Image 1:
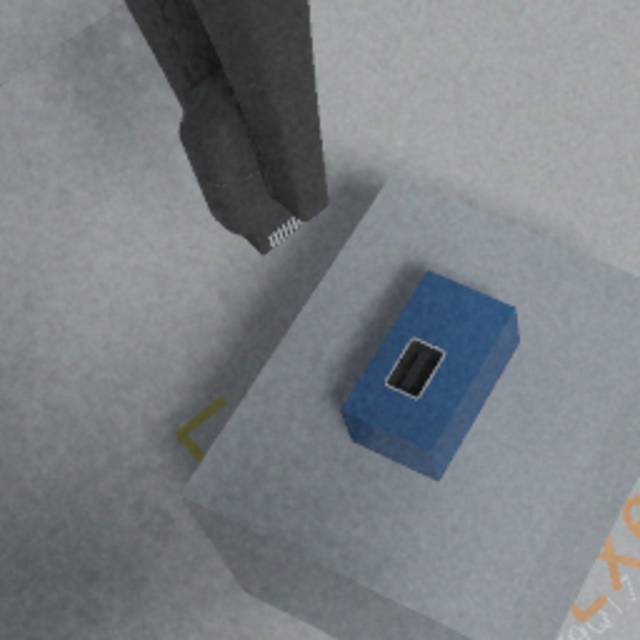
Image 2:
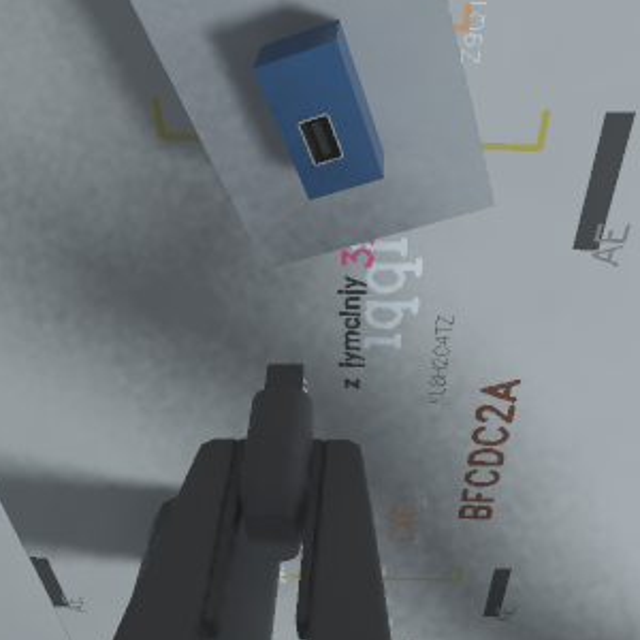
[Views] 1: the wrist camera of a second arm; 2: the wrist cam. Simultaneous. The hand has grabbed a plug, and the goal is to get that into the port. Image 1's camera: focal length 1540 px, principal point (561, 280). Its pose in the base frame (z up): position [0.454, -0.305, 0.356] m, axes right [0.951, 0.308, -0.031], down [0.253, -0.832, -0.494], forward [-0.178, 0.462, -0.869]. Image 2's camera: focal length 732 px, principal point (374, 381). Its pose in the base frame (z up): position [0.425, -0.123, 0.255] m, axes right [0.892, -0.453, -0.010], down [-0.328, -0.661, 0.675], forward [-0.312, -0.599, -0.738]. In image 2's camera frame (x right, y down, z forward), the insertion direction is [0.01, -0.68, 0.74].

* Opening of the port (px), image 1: (415, 368)
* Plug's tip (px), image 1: (275, 222)
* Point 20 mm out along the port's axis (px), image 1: (403, 321)
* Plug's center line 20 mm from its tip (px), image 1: (251, 153)
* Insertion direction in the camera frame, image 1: [0.03, 0.49, 0.87]
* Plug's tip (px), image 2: (288, 384)
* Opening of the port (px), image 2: (321, 140)
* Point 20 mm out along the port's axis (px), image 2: (315, 177)
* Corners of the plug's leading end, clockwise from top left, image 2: (267, 363), (304, 362), (307, 403), (272, 404)
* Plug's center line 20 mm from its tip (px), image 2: (280, 462)
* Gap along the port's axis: 72.1 mm
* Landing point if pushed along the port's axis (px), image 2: (314, 199)
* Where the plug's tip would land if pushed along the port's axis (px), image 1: (345, 413)
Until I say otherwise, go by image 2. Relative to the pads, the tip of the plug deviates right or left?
Left
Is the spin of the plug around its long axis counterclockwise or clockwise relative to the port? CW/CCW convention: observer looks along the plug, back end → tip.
Clockwise
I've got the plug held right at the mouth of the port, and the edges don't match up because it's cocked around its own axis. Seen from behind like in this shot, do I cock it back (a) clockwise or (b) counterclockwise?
b
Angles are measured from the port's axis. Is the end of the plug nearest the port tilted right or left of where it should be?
left
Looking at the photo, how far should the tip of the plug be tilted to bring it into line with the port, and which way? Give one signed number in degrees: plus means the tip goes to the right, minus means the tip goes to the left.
2°
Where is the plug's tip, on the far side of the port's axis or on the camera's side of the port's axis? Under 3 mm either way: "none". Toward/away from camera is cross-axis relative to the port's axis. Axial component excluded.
Far side
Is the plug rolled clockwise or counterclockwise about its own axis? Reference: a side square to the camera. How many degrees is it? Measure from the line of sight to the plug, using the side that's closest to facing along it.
9° counterclockwise
